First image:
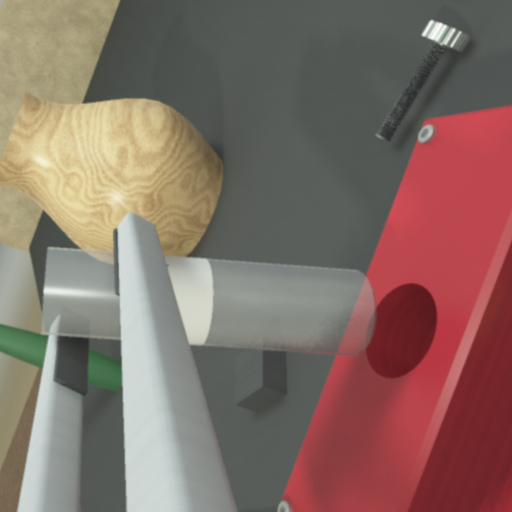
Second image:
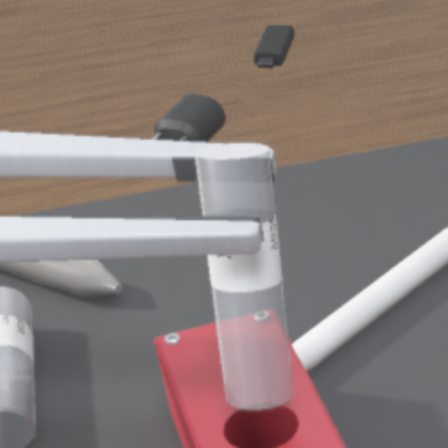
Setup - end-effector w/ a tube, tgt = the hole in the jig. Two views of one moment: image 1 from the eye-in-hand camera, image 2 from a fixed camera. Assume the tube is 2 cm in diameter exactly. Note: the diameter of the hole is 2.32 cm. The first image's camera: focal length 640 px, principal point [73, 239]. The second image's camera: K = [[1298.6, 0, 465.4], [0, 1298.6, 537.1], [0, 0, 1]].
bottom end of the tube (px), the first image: [357, 313]
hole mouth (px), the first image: [398, 330]
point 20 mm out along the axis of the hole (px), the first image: [324, 302]
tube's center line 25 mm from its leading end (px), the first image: [251, 305]
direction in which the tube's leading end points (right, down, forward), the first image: [1.00, 0.07, 0.03]
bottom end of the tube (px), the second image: [260, 399]
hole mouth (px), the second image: [261, 426]
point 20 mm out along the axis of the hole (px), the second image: [251, 374]
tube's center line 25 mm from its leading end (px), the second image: [251, 319]
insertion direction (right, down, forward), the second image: [0.03, 0.70, 0.71]
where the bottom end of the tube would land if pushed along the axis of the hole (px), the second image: [265, 426]
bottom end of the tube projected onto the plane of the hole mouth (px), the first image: [396, 327]
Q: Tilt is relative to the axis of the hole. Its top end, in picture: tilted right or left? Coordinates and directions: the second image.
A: right
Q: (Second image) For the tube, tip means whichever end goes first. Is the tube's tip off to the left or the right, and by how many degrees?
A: The left, 3°
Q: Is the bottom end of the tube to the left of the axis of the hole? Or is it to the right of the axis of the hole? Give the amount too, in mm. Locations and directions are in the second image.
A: 1.2 mm right
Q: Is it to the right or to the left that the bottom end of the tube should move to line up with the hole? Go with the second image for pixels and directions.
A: left
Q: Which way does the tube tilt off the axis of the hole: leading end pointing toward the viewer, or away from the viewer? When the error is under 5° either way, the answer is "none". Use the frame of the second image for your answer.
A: toward
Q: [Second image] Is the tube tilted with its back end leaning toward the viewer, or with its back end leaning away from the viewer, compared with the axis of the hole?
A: away
